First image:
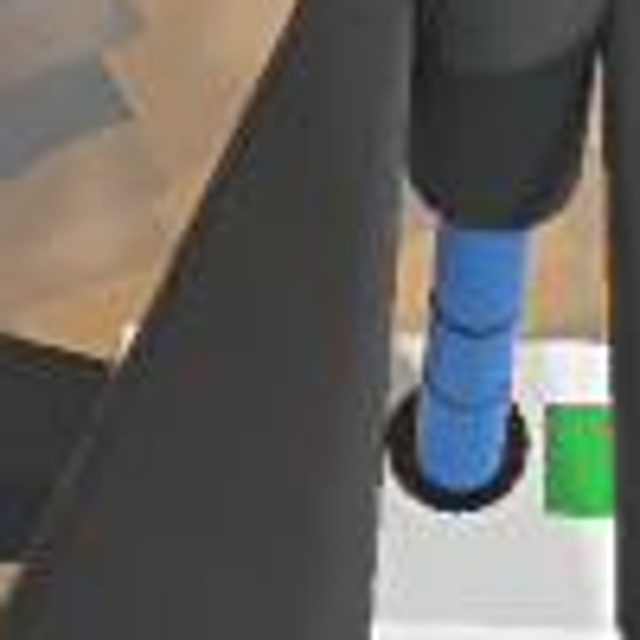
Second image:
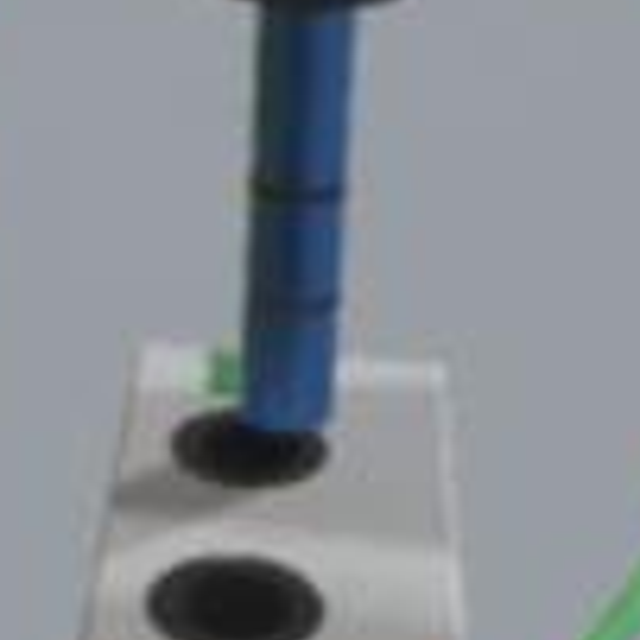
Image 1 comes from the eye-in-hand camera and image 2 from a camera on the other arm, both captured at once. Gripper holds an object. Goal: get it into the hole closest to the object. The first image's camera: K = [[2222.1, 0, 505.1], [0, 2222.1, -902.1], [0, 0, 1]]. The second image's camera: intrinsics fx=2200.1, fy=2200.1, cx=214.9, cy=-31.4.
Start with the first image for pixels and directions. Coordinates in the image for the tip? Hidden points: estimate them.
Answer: (457, 454)
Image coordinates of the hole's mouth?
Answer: (457, 442)
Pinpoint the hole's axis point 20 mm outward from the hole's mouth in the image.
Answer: (465, 251)
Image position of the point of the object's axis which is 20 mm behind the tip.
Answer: (480, 260)
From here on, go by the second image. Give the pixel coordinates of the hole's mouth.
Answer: (249, 446)
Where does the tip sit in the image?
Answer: (285, 422)
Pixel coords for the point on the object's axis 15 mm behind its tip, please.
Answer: (296, 208)
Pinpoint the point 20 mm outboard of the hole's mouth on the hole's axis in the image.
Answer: (264, 167)
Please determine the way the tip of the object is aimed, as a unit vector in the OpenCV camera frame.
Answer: [-0.04, 0.96, 0.26]
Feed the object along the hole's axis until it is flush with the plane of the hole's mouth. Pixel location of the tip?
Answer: (283, 448)
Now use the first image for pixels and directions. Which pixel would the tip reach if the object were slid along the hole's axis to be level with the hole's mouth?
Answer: (457, 472)
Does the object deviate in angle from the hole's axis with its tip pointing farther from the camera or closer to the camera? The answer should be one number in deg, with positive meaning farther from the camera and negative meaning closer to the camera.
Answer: 0
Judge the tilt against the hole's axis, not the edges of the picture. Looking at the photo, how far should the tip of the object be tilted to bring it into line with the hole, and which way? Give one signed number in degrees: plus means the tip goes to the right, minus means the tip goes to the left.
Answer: 3°
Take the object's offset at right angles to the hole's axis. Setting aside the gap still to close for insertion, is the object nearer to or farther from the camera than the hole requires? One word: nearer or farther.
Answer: nearer
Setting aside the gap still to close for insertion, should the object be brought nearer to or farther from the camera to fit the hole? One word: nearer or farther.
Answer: farther
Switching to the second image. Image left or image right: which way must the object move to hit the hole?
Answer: Image left
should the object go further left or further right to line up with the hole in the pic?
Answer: further left
